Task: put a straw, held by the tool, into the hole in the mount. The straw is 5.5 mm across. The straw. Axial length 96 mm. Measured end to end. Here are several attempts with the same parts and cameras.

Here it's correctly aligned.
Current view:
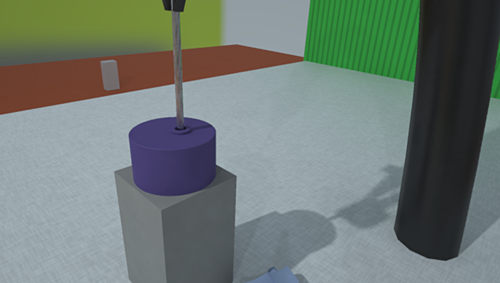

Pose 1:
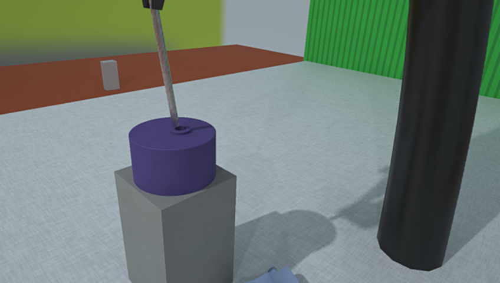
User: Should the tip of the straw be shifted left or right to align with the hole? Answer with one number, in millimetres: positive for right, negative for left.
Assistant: 3
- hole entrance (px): [180, 128]
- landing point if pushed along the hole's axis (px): [176, 129]

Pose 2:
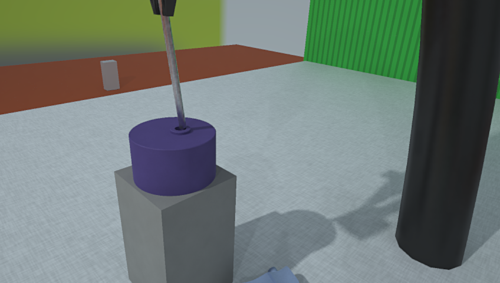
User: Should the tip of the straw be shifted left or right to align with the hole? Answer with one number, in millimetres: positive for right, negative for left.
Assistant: -2
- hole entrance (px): [180, 128]
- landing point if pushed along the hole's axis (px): [182, 127]

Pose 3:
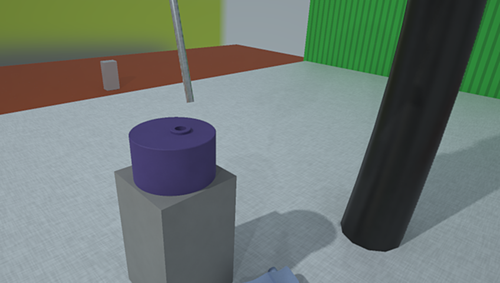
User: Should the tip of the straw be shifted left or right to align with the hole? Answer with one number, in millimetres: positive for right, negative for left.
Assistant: -8
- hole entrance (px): [180, 128]
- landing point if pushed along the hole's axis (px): [191, 133]

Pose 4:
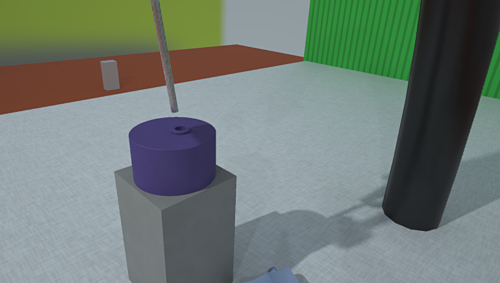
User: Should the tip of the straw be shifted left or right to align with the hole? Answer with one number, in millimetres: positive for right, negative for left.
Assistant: 4
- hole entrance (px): [180, 128]
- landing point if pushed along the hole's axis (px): [175, 128]

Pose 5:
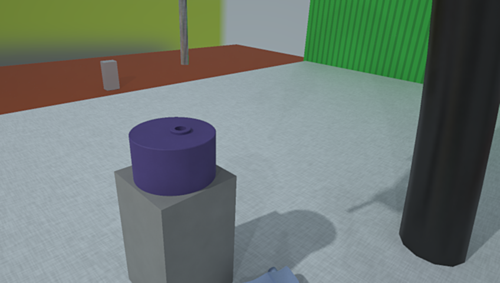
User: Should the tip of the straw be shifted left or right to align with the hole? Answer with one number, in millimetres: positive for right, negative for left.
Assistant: -5
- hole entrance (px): [180, 128]
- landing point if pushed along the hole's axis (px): [186, 127]

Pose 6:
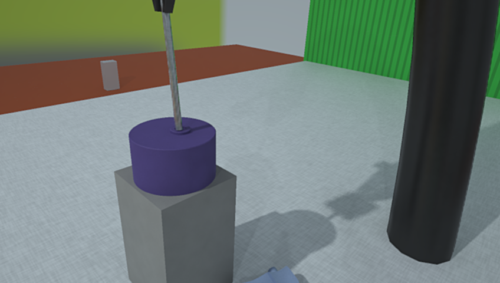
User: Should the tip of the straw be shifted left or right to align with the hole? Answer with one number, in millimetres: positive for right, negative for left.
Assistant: 1
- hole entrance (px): [180, 128]
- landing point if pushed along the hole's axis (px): [179, 130]

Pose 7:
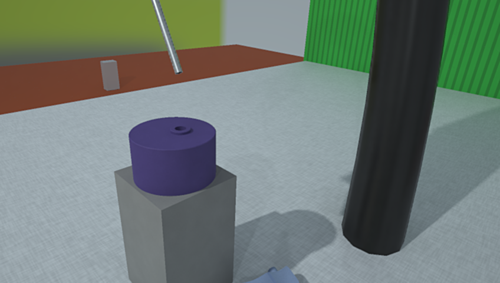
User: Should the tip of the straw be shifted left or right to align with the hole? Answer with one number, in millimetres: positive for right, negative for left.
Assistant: -1
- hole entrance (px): [180, 128]
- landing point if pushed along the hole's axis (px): [181, 128]
